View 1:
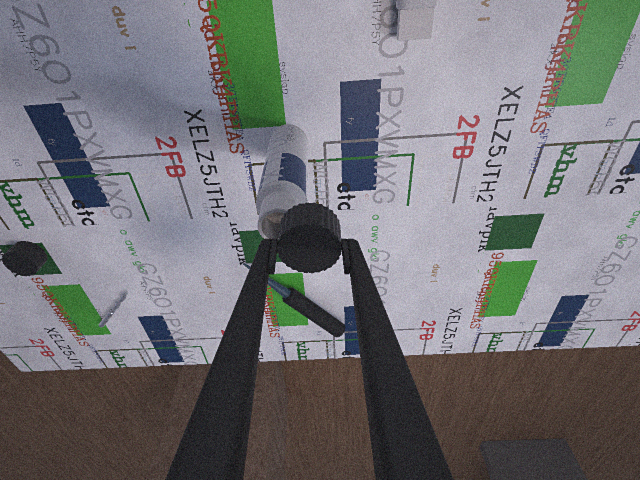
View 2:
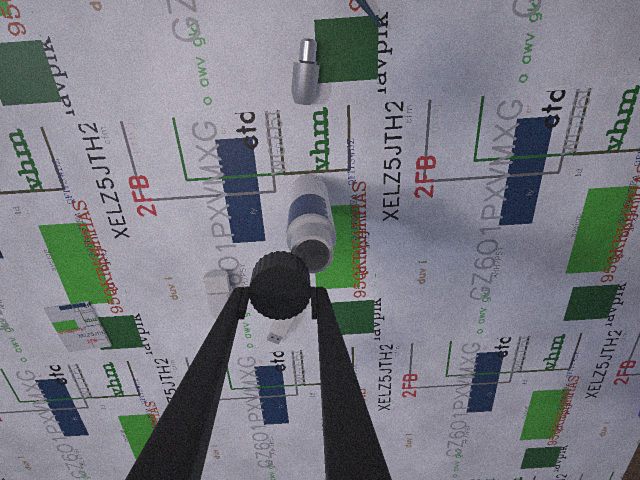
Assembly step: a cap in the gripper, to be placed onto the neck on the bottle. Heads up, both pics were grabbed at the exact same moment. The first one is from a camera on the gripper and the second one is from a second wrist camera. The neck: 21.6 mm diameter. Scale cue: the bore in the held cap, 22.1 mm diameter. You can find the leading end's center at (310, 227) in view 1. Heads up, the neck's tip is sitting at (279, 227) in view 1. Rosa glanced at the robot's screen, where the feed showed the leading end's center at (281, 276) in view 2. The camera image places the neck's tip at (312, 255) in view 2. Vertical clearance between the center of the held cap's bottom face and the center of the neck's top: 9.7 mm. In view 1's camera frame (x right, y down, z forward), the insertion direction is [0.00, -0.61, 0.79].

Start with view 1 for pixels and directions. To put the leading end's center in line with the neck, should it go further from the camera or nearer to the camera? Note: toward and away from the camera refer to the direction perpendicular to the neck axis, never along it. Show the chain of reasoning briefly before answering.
View 1: leading end at (310, 227), neck at (279, 227)
View 2: leading end at (281, 276), neck at (312, 255)
Let g be the gap along the axis, d the offset away from view 1's camera, and s the offset to the right in view 1
s ≈ 14.7 mm
In view 1 it looks -1.6 mm out along the axis: 0.58 g + 0.81 d - 0.06 s = -1.6
In view 2 it looks 9.7 mm out along the axis: 0.46 g - 0.88 d - 0.11 s = 9.7
Solving: g = 9.7 mm, d = -7.8 mm
So: Further
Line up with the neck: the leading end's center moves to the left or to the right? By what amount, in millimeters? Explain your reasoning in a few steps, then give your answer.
Leading end at (310, 227), neck at (279, 227)
Gap along the axis ≈ 9.7 mm
Pushed straight on, it lands at (310, 216)
Its miss has a component of 30.2 px to the right
Scale that way ≈ 2.05 px/mm
Offset = 30.2 / 2.05 = 14.7 mm
So: 14.7 mm left
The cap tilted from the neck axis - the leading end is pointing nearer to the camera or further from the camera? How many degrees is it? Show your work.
Leading end at (310, 227)
10 mm back along its center line: (309, 241)
If it were straight, that would be at (310, 240)
The difference has a component of 0.7 px further from the camera
At about 1.81 px/mm, that's 0.7 / 1.81 = 0.4 mm
Its rear end leans asin(0.4 / 10) = 2° that way, so its leading end points nearer to the camera
So: 2 degrees nearer
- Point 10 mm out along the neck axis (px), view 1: (277, 239)
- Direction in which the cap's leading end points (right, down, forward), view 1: [0.02, -0.64, 0.77]
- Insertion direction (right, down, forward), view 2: [-0.02, -0.43, 0.90]
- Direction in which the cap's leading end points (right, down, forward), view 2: [-0.04, -0.39, 0.92]
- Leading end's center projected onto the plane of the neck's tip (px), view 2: (282, 267)
